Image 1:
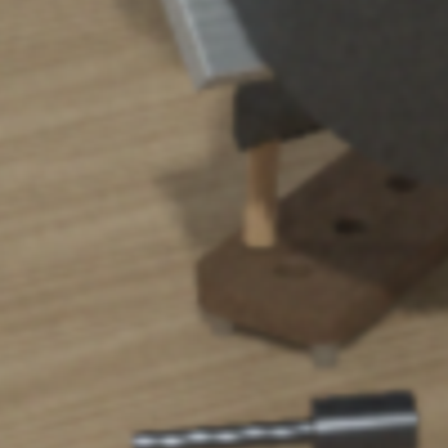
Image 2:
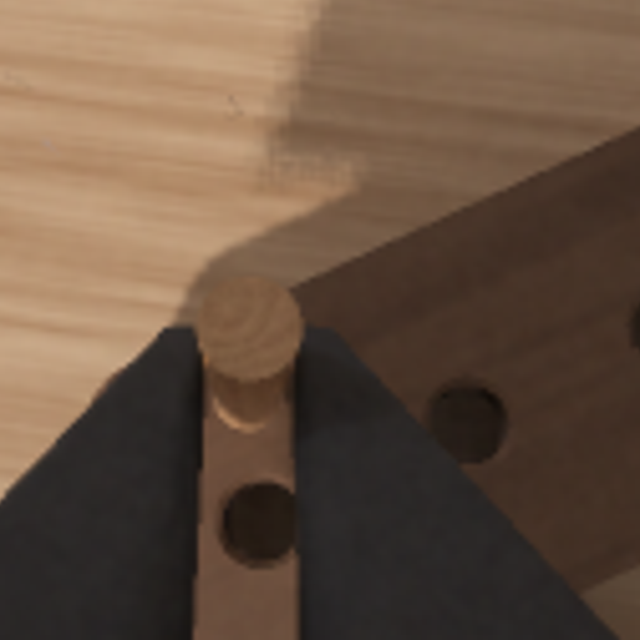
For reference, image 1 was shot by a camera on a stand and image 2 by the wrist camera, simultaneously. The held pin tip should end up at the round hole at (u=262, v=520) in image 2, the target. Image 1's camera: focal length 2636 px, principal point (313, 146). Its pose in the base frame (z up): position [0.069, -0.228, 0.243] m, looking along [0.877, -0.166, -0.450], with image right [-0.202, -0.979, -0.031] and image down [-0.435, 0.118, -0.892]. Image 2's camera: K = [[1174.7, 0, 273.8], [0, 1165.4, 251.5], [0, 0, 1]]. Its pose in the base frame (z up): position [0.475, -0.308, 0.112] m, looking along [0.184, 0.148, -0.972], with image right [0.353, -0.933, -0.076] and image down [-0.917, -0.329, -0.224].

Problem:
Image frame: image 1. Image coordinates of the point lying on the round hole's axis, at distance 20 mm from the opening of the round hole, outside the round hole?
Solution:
(290, 168)

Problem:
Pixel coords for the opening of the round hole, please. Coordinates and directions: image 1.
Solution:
(294, 268)

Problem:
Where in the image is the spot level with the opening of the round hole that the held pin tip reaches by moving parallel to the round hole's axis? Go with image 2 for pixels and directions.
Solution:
(250, 398)

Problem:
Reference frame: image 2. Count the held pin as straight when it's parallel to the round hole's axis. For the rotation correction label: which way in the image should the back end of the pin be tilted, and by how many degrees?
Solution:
Left, 5.6°

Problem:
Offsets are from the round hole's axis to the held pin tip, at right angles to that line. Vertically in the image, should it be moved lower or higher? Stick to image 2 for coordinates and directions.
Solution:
Lower

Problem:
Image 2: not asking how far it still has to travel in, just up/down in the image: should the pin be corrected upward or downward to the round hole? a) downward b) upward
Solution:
a

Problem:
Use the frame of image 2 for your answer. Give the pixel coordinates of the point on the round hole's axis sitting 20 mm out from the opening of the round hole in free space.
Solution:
(236, 520)

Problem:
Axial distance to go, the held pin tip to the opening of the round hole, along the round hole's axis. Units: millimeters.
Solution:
1.4 mm

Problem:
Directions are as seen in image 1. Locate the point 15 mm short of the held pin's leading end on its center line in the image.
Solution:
(263, 164)

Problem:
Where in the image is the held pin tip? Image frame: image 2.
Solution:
(248, 396)

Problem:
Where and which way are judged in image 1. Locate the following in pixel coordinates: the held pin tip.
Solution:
(259, 240)

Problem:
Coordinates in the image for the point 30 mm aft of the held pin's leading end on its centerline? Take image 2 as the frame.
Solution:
(249, 343)

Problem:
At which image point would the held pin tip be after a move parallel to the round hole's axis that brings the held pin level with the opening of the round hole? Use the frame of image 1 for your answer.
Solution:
(259, 247)

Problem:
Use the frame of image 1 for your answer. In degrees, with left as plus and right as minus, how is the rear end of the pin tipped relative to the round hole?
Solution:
-4.8°
